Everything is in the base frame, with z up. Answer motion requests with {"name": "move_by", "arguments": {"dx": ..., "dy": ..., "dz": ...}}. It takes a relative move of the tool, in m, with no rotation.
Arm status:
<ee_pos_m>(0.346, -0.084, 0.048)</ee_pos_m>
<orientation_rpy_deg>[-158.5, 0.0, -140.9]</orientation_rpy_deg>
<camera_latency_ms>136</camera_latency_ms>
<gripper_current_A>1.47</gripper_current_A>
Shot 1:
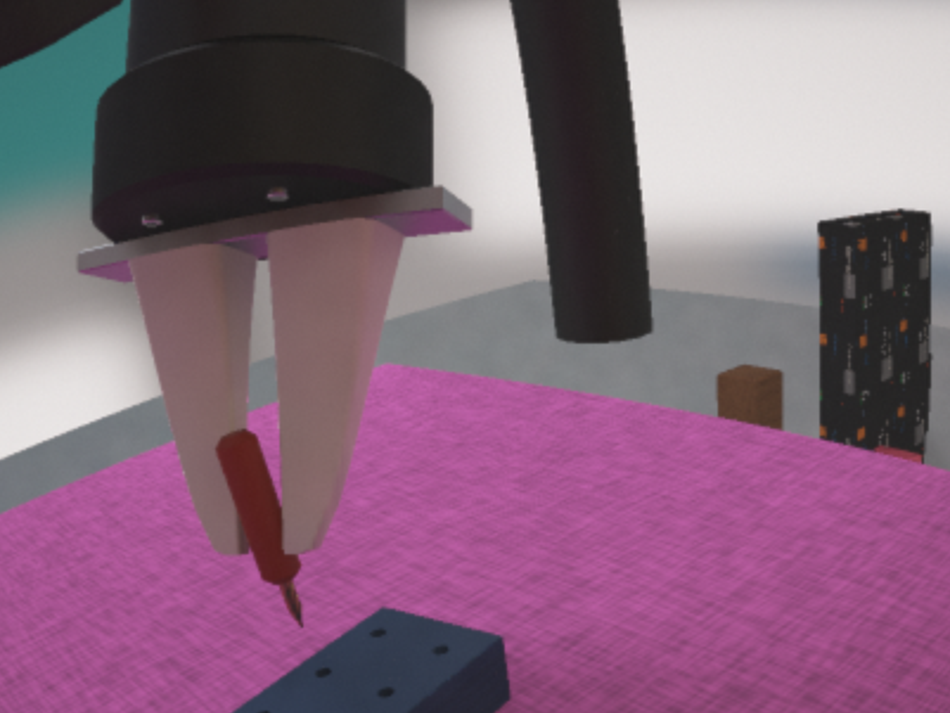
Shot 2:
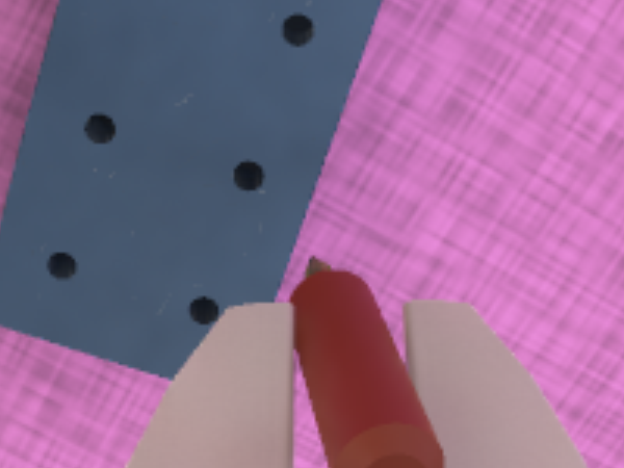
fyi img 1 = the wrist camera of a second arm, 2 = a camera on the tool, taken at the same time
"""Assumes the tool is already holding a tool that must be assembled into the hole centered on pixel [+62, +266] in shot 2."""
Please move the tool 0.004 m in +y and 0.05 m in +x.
{"name": "move_by", "arguments": {"dx": 0.050, "dy": 0.004, "dz": 0.000}}
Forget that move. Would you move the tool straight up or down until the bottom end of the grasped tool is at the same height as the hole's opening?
{"name": "move_by", "arguments": {"dx": 0.000, "dy": 0.000, "dz": -0.008}}
